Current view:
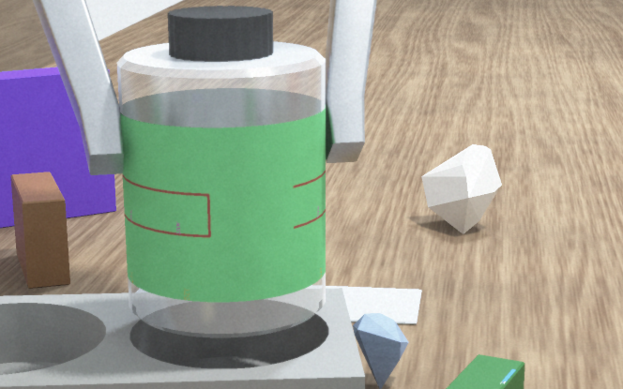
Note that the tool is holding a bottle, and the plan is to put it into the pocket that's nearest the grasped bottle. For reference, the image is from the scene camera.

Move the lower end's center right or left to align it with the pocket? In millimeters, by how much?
0.4 mm right
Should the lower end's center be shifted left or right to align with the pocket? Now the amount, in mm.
0.4 mm right
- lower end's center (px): (227, 304)
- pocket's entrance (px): (229, 330)
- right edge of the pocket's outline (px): (328, 328)
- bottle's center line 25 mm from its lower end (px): (225, 226)
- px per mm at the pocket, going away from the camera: 1.2
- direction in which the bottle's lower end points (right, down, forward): [0.01, 0.95, 0.30]
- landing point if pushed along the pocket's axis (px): (228, 330)
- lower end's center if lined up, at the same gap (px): (229, 305)
